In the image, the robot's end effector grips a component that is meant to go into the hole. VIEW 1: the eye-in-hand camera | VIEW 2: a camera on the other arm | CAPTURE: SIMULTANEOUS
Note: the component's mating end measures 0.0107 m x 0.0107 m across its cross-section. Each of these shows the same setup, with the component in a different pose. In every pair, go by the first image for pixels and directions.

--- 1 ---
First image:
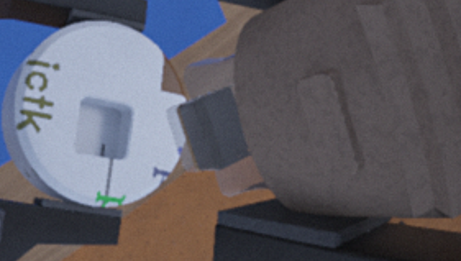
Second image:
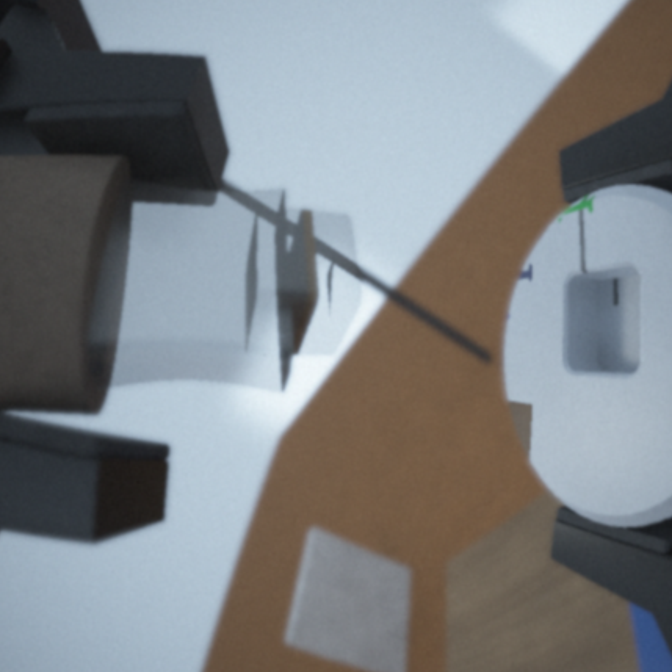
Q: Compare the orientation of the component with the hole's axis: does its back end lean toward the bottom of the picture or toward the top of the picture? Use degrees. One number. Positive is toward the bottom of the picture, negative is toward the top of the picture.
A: 0

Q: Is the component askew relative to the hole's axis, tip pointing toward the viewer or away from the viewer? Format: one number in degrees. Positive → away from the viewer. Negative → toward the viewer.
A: 0

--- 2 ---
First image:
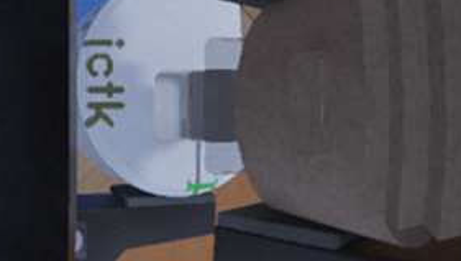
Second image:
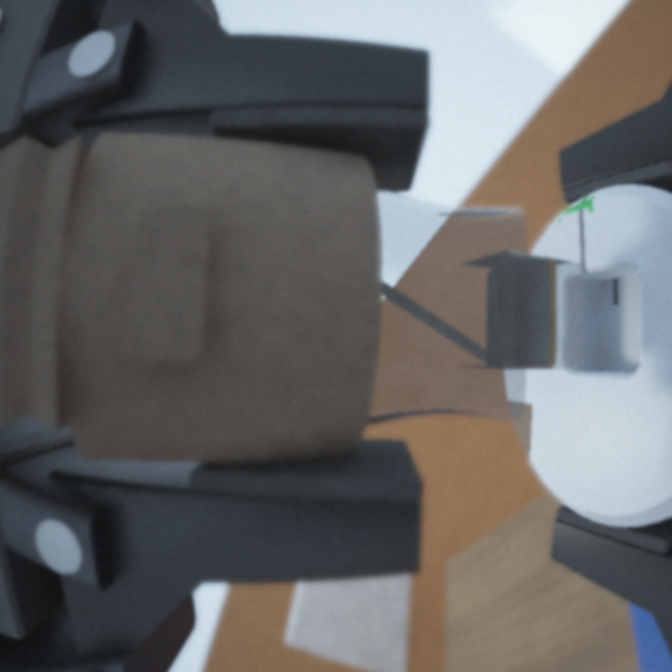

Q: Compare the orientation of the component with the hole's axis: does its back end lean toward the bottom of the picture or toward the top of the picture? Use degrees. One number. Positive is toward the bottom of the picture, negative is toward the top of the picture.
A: 0

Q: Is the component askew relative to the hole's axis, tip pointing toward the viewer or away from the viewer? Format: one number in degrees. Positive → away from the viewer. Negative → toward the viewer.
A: 0
